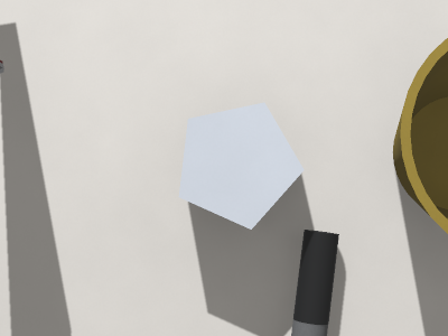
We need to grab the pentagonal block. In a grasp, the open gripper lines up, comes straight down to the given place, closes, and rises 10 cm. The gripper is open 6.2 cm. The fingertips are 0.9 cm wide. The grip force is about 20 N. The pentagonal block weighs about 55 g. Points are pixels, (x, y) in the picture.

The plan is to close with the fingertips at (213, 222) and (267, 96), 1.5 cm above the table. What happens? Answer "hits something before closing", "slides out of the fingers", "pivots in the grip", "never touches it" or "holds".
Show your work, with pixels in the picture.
Way in: clear.
The fingers overlap it by 1.5 cm from their tips.
Width at the pads: 5.2 cm
Once gripped, the pads press on it head-on.
Weight: about 55 g
Center of mass: (239, 164), 0.2 cm horizontally from the middle of where it's gripped
The pads can hold that.
Answer: holds
